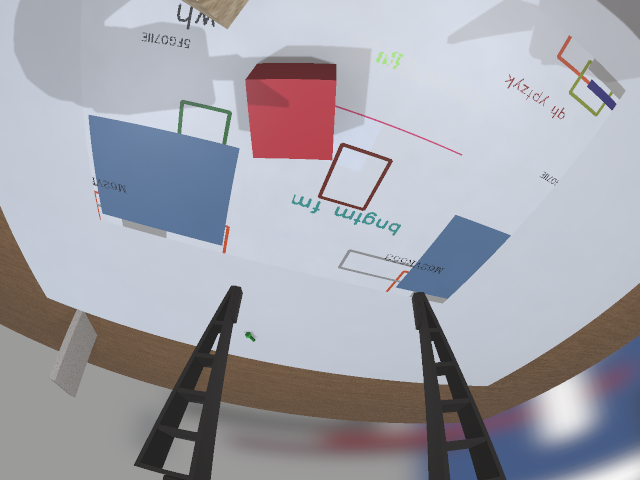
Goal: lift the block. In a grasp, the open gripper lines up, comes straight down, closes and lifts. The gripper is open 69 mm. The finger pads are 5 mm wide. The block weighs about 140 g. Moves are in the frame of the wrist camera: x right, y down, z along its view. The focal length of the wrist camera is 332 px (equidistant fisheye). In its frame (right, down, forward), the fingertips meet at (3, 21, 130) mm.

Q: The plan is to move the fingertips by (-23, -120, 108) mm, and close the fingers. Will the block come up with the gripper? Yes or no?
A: Yes
